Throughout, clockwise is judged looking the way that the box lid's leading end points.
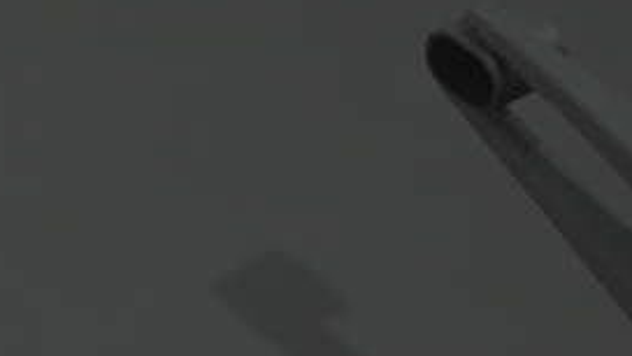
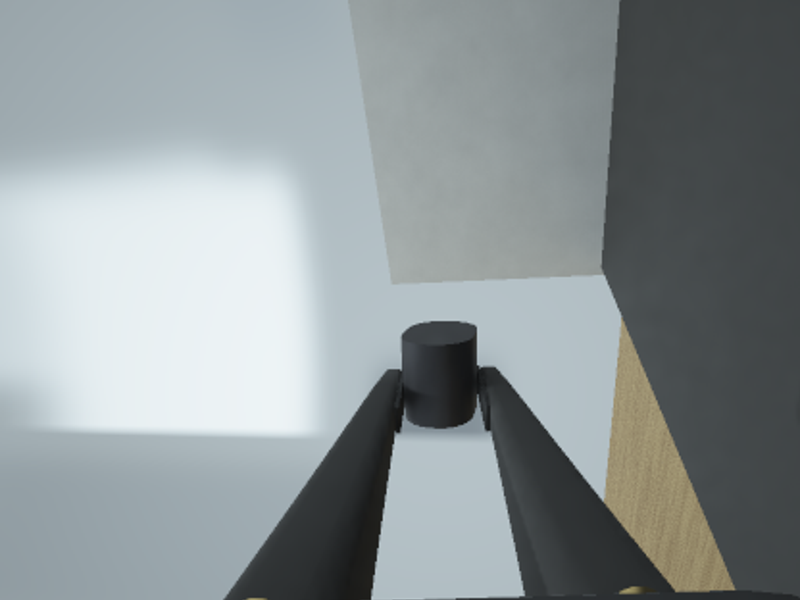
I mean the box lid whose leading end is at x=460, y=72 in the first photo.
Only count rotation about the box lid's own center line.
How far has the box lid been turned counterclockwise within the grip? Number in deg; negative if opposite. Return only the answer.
-11
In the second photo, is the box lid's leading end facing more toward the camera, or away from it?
Away
